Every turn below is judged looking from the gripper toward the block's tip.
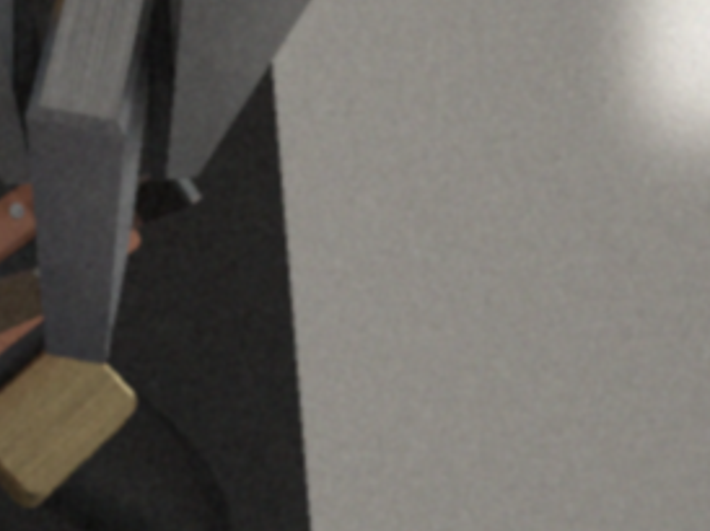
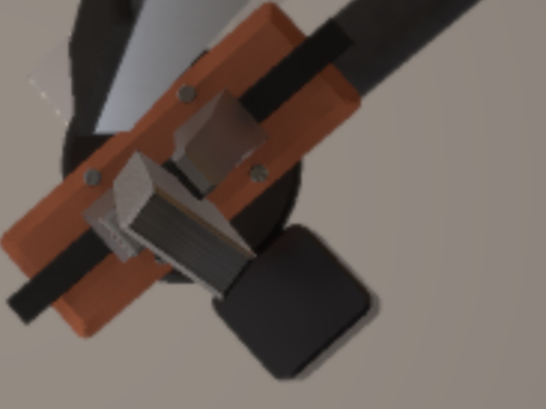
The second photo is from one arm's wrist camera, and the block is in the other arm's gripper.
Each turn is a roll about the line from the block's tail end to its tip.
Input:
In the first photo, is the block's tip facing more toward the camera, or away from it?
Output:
away

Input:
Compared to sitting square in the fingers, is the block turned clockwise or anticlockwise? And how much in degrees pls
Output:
clockwise, 12.4°

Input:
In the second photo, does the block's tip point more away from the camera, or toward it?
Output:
toward

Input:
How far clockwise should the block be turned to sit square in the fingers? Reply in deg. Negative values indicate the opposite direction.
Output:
-12.4
